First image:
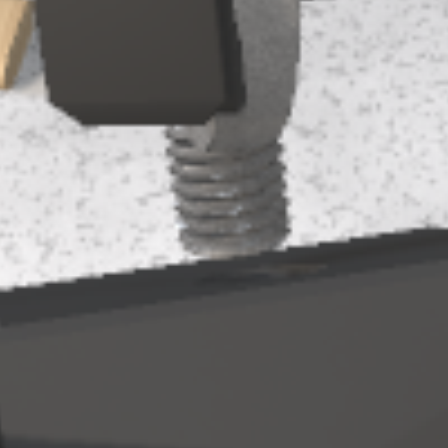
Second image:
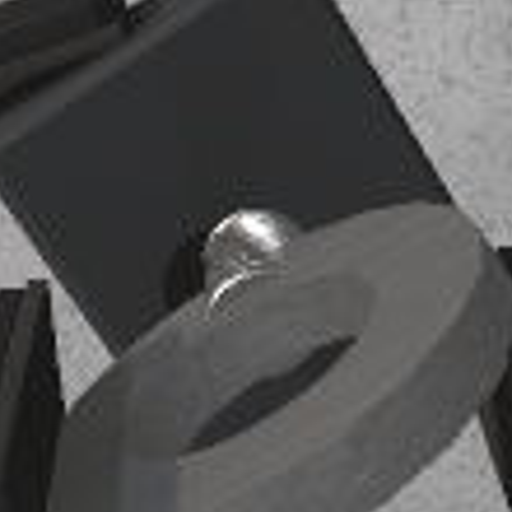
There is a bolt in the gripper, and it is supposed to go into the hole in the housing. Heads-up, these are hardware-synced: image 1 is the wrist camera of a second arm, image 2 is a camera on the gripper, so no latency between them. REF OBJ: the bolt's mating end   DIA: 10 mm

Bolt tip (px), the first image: (234, 238)
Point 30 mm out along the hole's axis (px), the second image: (324, 373)
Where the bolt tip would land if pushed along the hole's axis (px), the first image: (239, 272)
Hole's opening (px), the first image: (260, 274)
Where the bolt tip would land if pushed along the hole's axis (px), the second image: (248, 251)
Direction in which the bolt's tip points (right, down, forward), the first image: [0.08, 0.92, 0.37]
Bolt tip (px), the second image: (257, 257)
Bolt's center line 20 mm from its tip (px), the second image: (264, 344)
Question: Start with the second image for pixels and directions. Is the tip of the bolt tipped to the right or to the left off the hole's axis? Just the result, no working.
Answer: Right
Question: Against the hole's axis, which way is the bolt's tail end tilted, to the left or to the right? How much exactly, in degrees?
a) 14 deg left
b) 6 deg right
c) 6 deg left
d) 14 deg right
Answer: a
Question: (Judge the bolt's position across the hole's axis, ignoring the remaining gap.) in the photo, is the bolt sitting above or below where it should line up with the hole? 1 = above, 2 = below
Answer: 1
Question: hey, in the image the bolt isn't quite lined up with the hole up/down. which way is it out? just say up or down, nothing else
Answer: up
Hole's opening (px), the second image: (221, 283)
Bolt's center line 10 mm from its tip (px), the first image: (222, 126)
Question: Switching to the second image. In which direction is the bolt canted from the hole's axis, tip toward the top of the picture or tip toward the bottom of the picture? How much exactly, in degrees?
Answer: 7 deg up
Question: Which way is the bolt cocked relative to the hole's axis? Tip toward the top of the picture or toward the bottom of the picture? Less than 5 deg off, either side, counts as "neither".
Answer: Up
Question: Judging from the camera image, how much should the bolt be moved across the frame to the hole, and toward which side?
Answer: 2.6 mm toward the left
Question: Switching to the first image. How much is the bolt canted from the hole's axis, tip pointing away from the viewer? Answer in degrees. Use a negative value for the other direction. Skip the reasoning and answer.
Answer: +16
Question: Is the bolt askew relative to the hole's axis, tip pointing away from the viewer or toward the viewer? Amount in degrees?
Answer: 16 deg away
